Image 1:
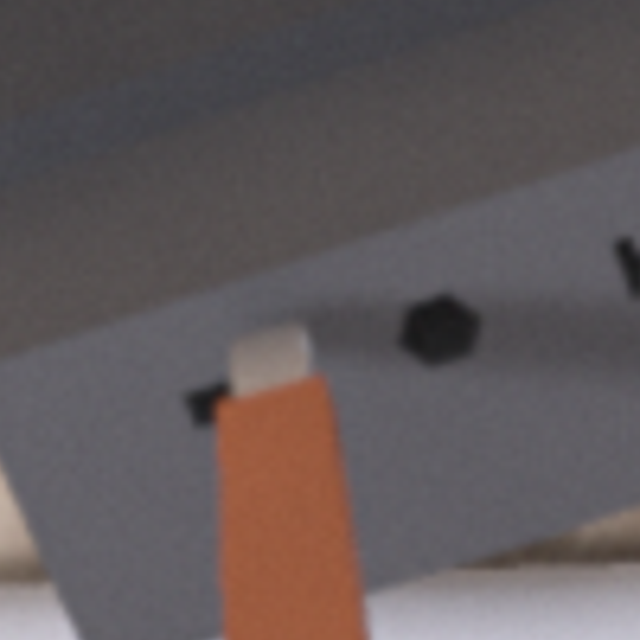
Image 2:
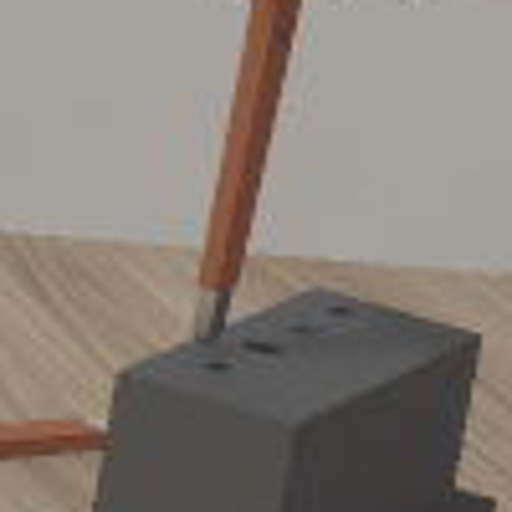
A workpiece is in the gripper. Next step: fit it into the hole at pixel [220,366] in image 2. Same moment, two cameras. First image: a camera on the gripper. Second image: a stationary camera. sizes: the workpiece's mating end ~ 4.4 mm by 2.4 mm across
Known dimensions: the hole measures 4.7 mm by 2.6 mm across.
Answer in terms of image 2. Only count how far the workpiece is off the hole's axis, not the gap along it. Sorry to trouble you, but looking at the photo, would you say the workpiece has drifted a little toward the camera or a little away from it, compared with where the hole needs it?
away
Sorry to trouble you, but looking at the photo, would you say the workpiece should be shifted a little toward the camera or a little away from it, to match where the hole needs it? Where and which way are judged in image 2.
toward
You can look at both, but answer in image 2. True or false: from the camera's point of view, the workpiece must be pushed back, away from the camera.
False
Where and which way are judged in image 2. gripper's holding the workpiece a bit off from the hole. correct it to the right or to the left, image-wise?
to the right
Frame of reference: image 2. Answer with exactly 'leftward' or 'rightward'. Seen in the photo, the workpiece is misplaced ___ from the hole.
leftward
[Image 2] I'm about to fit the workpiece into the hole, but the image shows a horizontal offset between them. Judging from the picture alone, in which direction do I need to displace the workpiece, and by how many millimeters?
Right, 2.3 mm.
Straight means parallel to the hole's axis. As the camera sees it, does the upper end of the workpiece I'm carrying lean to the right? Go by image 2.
Yes
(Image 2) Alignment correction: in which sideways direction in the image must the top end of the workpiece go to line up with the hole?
Left
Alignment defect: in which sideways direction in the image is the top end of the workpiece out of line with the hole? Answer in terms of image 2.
Right
